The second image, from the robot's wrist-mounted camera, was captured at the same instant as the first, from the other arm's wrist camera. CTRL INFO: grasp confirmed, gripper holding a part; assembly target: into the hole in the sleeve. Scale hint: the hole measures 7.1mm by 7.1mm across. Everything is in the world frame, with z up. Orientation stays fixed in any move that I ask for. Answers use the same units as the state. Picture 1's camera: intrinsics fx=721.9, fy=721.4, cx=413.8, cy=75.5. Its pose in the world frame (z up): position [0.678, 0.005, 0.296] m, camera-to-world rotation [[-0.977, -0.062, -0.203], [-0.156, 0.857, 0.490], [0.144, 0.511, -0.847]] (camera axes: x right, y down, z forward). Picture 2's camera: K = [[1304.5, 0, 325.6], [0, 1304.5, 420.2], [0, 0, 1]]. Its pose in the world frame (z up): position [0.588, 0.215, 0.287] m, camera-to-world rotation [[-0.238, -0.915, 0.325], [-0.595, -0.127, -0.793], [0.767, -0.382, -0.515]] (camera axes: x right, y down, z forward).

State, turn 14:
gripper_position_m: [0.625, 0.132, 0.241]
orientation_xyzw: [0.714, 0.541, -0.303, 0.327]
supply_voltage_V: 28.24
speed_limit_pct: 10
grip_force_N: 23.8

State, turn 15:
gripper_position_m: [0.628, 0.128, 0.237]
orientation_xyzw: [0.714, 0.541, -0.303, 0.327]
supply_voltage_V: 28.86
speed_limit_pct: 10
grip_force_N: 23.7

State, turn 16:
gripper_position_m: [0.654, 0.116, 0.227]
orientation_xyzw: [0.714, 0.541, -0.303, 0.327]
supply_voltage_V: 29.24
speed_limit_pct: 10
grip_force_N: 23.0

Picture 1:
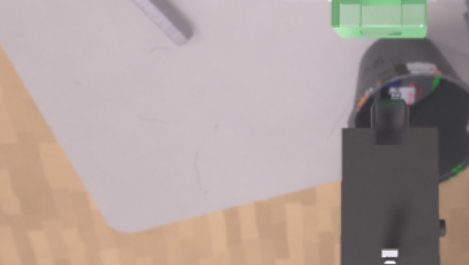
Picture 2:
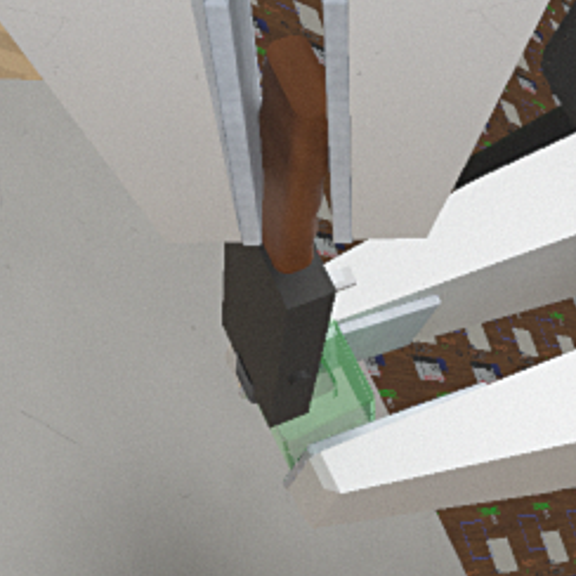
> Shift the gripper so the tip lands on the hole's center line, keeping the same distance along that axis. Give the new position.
[0.657, 0.112, 0.233]
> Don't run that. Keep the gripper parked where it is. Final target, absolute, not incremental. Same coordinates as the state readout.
[0.654, 0.116, 0.227]
